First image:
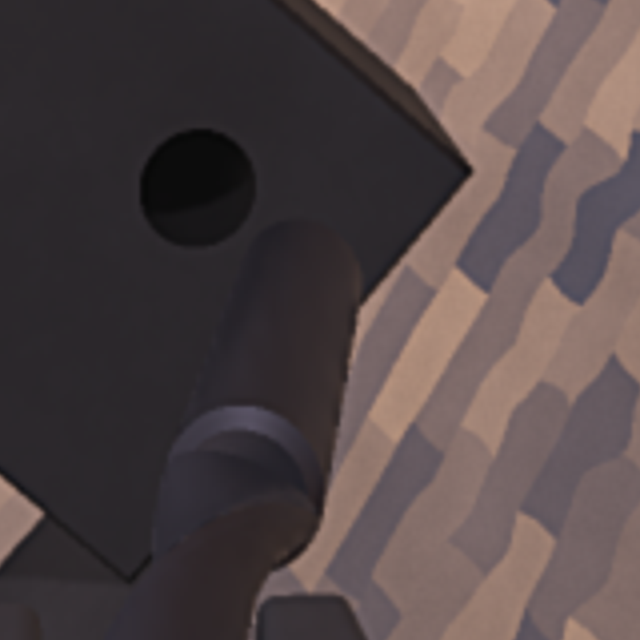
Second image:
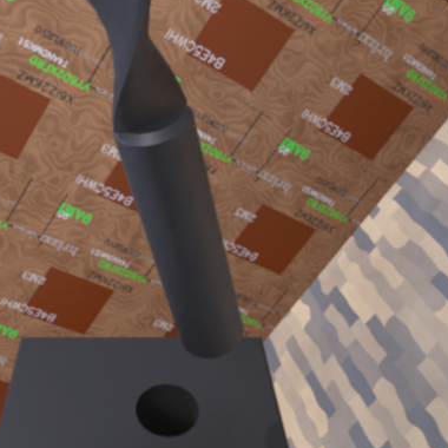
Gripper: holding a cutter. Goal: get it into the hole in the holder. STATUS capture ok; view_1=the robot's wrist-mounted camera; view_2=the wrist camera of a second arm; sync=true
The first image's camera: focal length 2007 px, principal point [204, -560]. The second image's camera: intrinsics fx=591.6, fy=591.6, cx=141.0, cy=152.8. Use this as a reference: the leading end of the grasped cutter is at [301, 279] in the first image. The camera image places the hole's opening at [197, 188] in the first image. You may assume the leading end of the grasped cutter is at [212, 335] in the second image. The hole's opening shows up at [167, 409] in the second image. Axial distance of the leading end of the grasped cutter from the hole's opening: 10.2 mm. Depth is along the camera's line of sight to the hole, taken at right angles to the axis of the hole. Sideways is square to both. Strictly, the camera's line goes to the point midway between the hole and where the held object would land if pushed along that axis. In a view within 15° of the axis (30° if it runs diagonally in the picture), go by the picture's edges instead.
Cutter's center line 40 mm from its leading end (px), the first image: [215, 595]
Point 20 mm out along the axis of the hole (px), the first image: [241, 317]
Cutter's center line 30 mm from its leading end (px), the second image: [152, 121]
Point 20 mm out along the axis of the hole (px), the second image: [170, 278]
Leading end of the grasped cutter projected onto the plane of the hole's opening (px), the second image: [207, 396]
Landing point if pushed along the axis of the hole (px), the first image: [274, 216]

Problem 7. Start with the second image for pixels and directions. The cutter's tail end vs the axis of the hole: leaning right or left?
Left

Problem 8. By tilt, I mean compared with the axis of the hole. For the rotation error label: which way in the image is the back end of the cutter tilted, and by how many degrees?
Left, 13°

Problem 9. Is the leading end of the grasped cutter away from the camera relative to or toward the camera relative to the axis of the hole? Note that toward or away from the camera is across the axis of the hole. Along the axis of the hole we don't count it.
Away

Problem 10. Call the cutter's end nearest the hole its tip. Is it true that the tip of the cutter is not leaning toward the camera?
Yes

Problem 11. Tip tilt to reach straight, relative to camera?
8° toward the camera.

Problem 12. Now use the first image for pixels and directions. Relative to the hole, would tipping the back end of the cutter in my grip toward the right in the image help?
Yes
